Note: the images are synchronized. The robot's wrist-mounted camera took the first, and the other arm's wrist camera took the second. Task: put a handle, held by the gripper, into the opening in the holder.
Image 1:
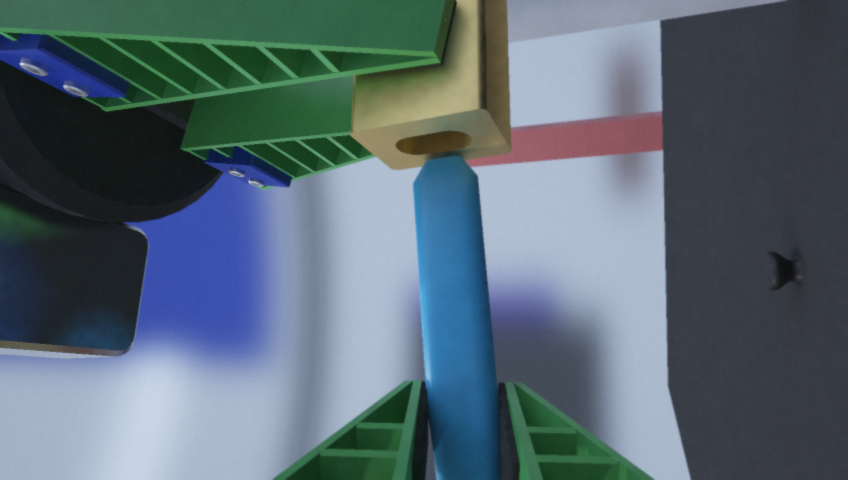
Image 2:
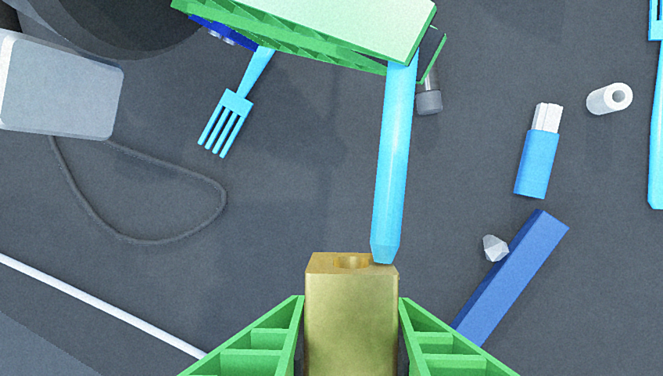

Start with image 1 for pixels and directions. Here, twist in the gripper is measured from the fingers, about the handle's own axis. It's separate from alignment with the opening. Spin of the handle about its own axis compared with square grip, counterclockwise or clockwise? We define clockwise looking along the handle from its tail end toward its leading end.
counterclockwise
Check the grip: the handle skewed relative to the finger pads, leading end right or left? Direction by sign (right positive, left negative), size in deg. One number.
-5
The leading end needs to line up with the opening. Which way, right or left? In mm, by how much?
left, 2.0 mm
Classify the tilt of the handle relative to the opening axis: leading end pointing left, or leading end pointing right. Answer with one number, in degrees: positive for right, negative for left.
-5
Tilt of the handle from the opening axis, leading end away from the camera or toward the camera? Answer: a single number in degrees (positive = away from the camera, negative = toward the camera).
-4
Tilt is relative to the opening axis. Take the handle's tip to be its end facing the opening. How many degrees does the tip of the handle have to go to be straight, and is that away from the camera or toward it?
4°, away from the camera
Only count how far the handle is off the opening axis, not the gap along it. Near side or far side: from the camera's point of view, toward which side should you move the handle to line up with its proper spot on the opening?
Near side
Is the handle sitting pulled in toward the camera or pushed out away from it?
Pushed out away from the camera, 6.8 mm.
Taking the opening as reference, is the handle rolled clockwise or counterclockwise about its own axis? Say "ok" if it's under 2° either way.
clockwise
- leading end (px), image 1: [443, 160]
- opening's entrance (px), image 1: [433, 143]
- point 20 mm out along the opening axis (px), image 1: [432, 251]
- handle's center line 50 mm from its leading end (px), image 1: [465, 433]
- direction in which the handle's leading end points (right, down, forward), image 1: [-0.07, -0.98, 0.20]
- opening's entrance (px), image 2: [350, 262]
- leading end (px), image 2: [382, 261]
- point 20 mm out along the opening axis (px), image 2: [351, 171]
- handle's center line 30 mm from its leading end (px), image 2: [396, 124]
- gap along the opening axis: 0.5 mm
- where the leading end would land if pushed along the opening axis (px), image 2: [382, 263]
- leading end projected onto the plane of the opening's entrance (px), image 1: [443, 158]
